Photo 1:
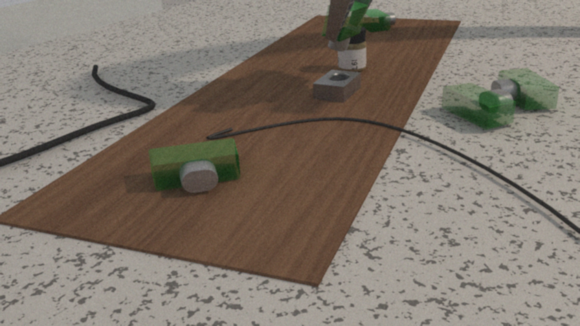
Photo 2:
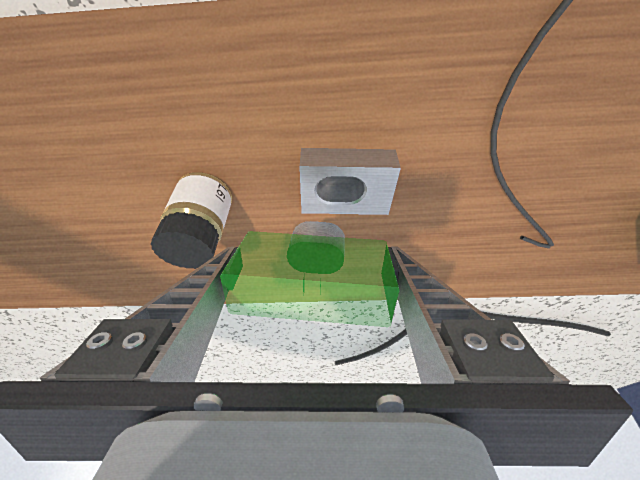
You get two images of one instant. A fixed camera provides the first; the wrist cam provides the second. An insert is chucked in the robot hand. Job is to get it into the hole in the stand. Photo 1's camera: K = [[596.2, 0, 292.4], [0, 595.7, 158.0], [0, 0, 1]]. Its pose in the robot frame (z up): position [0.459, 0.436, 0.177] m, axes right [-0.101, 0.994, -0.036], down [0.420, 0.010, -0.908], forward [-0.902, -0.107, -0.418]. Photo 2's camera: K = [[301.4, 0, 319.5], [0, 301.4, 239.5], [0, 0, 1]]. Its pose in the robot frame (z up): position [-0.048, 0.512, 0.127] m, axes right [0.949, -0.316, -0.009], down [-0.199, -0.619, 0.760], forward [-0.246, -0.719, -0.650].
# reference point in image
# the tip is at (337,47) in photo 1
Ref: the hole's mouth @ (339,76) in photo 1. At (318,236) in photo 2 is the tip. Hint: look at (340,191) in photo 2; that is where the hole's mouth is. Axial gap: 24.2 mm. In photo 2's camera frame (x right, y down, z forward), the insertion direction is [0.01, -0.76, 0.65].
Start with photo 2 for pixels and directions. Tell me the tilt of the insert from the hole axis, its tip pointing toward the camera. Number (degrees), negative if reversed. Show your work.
If it were straight, the insert would be seen about 49° from end-on
It's seen about 34° from end-on
Its tail end leans 49 - 34 = 15° toward the camera, so its tip points away from the camera
=> -15
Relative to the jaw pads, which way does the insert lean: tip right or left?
Right
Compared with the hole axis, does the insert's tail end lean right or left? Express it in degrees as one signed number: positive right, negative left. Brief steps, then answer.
Tip at (318,236)
30 mm back along its center line: (311,282)
If it were straight, that would be at (317,295)
The difference has a component of 5.4 px left
At about 2.68 px/mm, that's 5.4 / 2.68 = 2.0 mm
Its tail end leans asin(2.0 / 30) = 4° that way, so its tip points right
=> -4
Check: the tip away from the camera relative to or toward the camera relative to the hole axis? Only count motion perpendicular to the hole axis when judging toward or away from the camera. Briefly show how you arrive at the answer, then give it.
Photo 2: tip at (318,236), hole at (340,191)
Photo 1: tip at (337,47), hole at (339,76)
Let g be the gap along the axis, d the offset away from photo 2's camera, and s the offset to the right in photo 2
s ≈ -10.4 mm
In photo 2 it looks 19.1 mm out along the axis: 0.65 g + 0.76 d + 0.04 s = 19.1
In photo 1 it looks 26.5 mm out along the axis: 0.96 g + 0.09 d - 0.28 s = 26.5
Solving: g = 24.1 mm, d = 5.1 mm
=> Away
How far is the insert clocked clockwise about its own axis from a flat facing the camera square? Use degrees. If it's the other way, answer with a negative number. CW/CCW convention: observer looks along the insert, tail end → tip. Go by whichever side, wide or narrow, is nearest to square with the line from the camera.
-6
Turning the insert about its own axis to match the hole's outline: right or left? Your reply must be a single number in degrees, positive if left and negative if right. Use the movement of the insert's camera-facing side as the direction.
0
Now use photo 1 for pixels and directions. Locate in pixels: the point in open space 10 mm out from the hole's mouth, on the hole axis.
(339,66)
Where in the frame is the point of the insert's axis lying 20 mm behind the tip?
(343,26)
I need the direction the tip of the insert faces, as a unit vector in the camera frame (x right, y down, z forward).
[-0.23, 0.87, 0.44]
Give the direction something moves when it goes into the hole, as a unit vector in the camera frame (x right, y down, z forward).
[0.04, 0.91, 0.42]
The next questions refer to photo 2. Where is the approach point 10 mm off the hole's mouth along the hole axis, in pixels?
(341,205)
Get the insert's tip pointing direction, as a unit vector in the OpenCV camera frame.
[0.09, -0.57, 0.82]
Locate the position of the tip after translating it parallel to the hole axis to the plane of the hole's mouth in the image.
(319,199)
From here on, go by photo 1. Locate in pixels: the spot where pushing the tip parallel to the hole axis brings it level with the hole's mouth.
(337,73)
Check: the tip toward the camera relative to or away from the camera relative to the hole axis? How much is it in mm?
Away, 11.5 mm
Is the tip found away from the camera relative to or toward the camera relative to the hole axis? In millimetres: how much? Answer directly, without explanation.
Away, 11.5 mm
